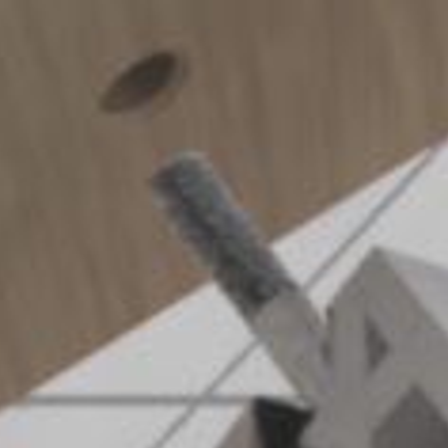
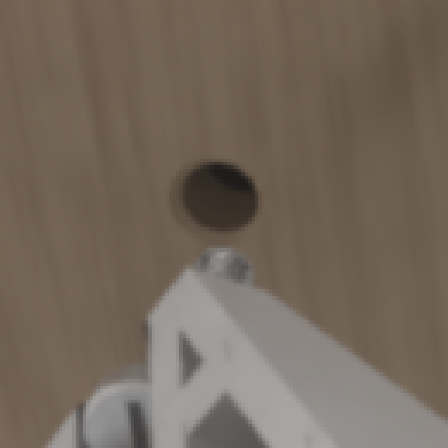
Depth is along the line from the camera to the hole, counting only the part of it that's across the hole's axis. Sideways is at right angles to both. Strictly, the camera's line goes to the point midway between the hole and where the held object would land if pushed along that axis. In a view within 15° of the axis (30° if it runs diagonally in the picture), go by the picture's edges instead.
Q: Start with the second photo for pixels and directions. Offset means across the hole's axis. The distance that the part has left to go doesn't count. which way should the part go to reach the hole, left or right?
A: left
